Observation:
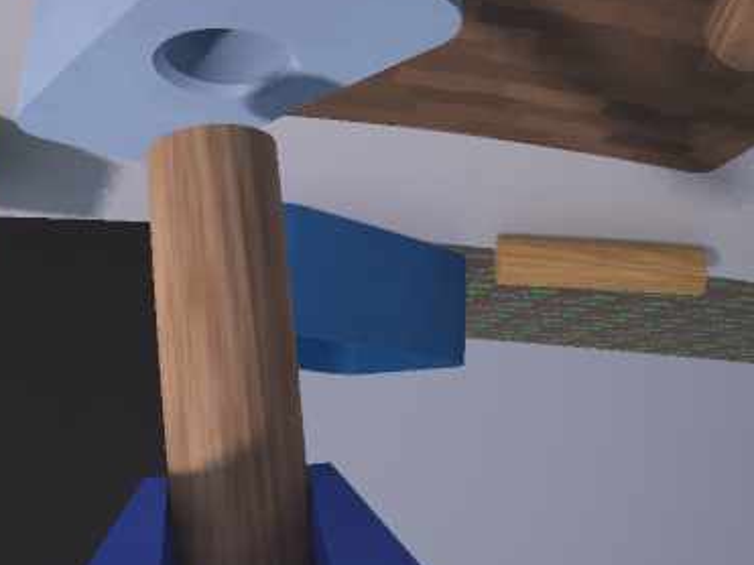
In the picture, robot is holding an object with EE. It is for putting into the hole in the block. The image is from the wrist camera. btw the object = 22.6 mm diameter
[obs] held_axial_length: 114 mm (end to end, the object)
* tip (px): (211,150)
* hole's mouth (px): (226,65)
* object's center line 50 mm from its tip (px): (234,440)
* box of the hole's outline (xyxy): [163, 34, 290, 93]
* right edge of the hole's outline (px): (289,71)
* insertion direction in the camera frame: [0.06, -0.99, 0.09]
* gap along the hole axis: 16.7 mm
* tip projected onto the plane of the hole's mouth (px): (218,66)
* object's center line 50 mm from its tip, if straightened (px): (190,440)

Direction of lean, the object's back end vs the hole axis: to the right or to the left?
right

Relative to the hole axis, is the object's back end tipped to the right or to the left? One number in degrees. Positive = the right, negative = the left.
8.3
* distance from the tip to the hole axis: 1.6 mm
